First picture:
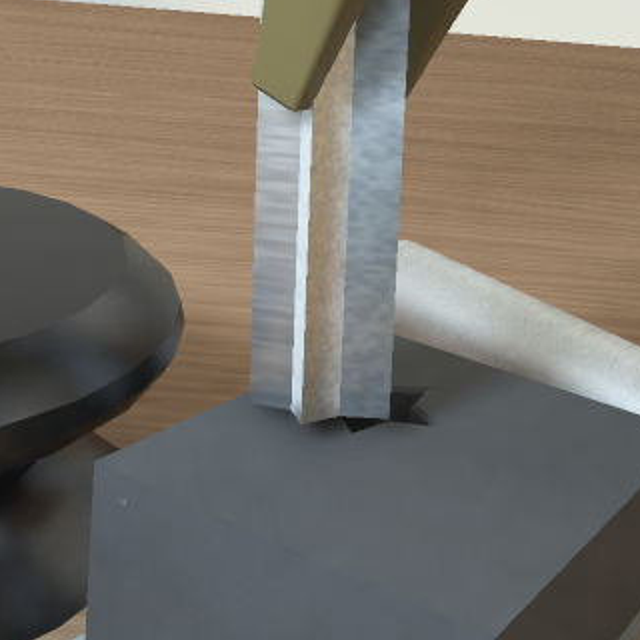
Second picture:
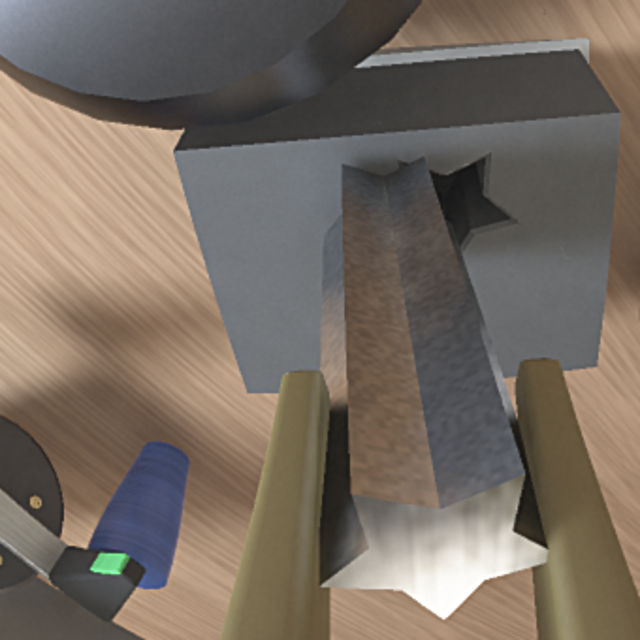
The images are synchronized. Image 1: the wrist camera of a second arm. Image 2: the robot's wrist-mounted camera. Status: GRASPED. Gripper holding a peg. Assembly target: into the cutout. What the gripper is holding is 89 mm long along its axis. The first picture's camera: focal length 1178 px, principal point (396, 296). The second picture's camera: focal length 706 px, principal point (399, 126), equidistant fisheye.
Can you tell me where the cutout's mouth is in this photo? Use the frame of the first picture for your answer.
(371, 401)
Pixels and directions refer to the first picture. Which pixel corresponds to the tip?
(325, 404)
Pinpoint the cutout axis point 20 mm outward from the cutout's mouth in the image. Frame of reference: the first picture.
(383, 310)
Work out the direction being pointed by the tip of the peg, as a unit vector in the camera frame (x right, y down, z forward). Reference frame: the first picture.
[-0.05, 0.98, 0.17]
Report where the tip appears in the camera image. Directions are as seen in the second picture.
(386, 211)
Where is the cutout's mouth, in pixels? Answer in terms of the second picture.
(448, 209)
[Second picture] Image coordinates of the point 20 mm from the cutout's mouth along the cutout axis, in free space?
(455, 266)
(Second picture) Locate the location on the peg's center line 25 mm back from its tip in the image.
(395, 269)
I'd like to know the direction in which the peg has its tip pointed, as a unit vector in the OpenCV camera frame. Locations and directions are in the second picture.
[-0.08, -0.32, 0.94]
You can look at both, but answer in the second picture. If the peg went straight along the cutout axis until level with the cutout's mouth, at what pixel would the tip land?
(386, 204)
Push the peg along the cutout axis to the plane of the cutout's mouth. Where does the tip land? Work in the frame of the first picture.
(324, 416)
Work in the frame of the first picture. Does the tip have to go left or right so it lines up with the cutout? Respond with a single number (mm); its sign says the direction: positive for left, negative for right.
-9.1
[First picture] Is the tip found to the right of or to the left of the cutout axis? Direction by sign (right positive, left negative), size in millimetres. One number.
-9.1
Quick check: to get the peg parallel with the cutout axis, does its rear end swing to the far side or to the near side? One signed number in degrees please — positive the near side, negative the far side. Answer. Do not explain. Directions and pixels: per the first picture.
8.2
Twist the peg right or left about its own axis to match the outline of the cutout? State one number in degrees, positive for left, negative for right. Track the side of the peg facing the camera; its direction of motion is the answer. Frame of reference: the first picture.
-2.2
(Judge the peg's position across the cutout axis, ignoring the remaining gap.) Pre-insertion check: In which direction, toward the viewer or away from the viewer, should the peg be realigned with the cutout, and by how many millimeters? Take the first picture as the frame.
Away from the viewer, 10.2 mm
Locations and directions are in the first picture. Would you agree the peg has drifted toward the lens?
Yes
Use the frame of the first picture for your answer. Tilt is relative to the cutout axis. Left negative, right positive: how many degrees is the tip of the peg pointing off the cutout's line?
4.5°
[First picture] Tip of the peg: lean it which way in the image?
Left
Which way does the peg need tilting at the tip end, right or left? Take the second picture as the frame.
Right
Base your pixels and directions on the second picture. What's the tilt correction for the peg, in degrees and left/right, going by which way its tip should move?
4.6° right
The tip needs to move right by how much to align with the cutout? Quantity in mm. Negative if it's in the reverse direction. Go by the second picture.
13.5
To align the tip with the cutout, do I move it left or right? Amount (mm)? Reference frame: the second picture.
13.5 mm right
